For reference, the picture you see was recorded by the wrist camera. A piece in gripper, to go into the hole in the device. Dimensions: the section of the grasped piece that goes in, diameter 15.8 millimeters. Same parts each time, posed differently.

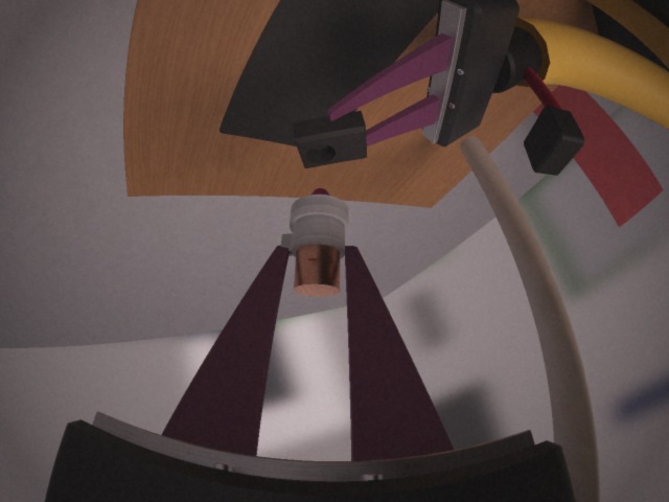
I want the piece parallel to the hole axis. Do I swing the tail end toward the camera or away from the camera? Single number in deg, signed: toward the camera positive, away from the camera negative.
-4
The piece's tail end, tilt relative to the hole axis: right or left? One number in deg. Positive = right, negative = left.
-8
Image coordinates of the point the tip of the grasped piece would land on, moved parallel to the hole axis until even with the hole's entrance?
[315, 155]
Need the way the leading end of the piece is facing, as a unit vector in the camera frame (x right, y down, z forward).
[0.01, -0.91, 0.40]

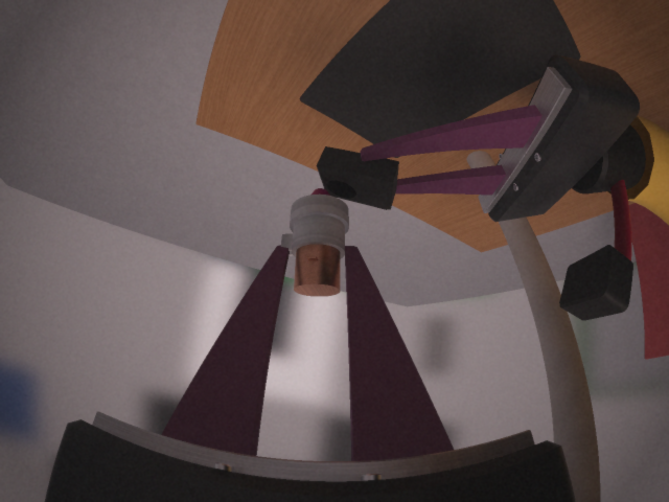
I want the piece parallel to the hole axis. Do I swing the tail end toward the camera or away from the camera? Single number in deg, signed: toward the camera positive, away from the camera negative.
-12
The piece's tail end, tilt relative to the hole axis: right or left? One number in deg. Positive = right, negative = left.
17
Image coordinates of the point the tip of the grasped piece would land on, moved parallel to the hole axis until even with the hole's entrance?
[324, 183]
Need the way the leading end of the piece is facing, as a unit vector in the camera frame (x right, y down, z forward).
[0.01, -0.91, 0.40]

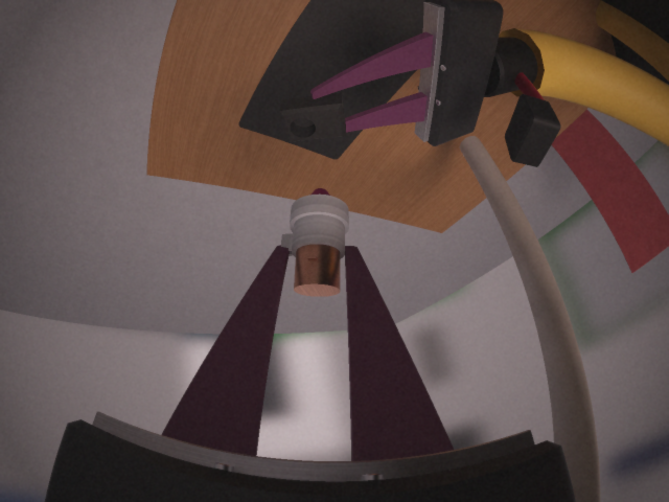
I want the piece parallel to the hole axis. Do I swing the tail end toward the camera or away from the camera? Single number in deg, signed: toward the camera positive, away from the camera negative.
1
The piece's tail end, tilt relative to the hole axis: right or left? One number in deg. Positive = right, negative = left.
0
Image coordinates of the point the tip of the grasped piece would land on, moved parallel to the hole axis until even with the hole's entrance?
[324, 127]
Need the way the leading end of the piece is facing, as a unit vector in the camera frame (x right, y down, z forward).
[0.01, -0.91, 0.40]

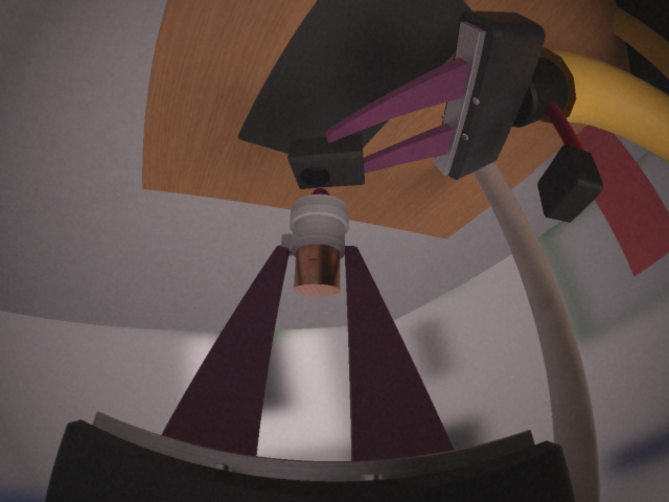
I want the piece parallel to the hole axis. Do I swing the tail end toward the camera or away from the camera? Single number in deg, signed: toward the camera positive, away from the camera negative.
0
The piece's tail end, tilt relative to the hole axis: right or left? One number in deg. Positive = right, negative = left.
0
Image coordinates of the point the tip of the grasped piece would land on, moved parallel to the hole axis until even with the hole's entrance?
[321, 175]
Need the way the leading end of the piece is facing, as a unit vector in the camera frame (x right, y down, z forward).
[0.01, -0.91, 0.40]

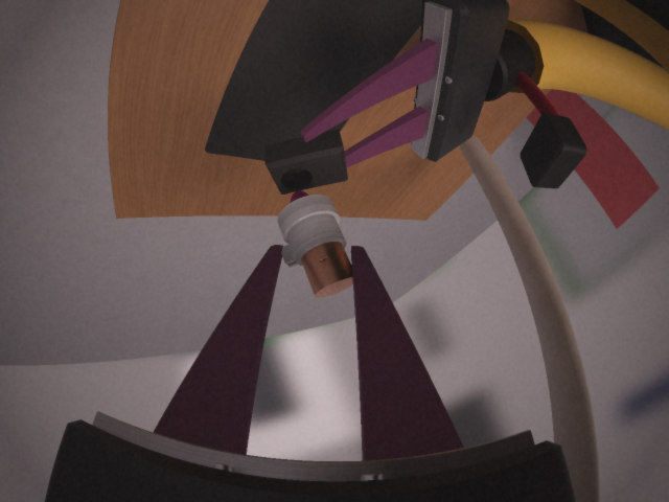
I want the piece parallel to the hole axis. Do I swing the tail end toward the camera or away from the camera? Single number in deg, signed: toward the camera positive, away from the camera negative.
0
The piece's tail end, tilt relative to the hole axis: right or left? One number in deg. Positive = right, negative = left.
13
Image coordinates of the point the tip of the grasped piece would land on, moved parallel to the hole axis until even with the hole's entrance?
[296, 183]
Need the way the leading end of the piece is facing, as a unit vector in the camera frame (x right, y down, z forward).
[-0.38, -0.86, 0.35]
